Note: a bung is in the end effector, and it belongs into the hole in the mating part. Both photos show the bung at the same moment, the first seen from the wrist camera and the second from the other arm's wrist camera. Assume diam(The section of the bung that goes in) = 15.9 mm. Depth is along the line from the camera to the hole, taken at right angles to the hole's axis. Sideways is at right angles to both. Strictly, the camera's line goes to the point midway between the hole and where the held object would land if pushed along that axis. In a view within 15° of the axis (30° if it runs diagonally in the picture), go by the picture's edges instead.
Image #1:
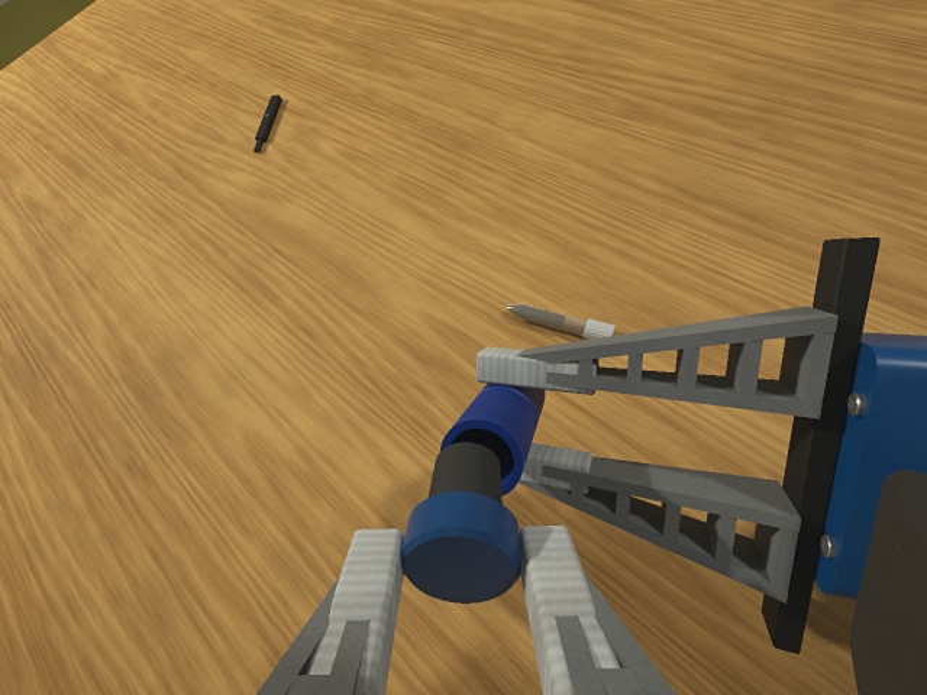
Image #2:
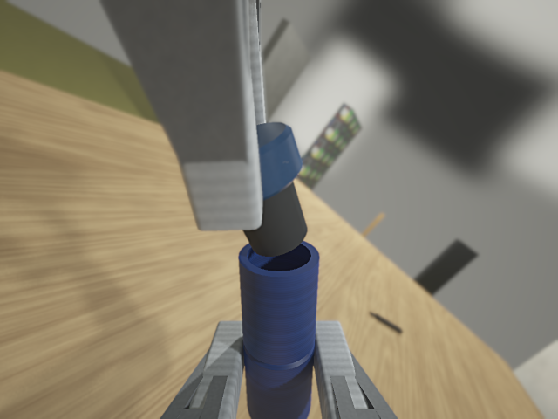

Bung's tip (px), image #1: (467,466)
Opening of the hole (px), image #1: (480,460)
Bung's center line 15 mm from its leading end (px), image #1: (463,522)
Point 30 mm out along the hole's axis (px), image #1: (439,536)
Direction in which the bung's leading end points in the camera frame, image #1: [0.06, -0.51, 0.86]
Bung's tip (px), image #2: (279,235)
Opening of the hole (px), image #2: (279,253)
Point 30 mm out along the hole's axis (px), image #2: (279,129)
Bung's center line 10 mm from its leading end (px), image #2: (265,203)
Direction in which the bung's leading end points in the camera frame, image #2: [0.32, 0.81, 0.50]
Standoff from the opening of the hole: 4 mm
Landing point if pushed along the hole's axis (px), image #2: (279,249)
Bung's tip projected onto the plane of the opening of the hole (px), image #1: (472,458)

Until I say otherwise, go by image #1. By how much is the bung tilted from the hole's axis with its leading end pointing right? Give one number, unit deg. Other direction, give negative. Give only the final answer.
-19

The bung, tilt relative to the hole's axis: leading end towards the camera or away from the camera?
Towards

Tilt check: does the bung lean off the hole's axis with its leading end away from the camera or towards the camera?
Towards
